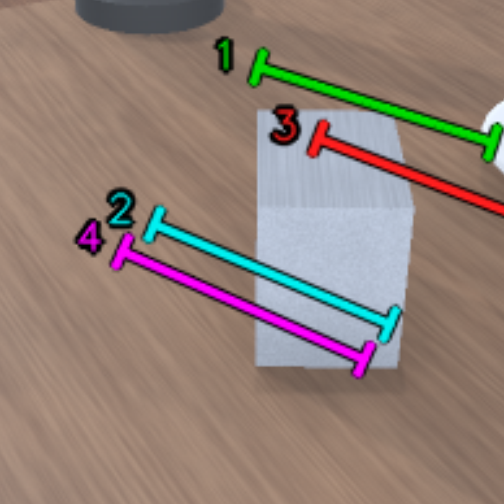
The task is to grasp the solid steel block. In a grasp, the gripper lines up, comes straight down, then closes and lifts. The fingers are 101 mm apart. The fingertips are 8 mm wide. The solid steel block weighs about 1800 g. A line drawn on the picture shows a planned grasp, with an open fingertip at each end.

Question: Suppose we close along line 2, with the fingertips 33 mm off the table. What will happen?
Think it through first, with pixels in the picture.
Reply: Open fingertips: [154, 224] and [389, 324]
Way in: clear.
The fingers overlap it by 33 mm from their tips.
They meet a corner or a slope.
That's too steep for friction to hold.
Answer: It slips out as the fingers close.
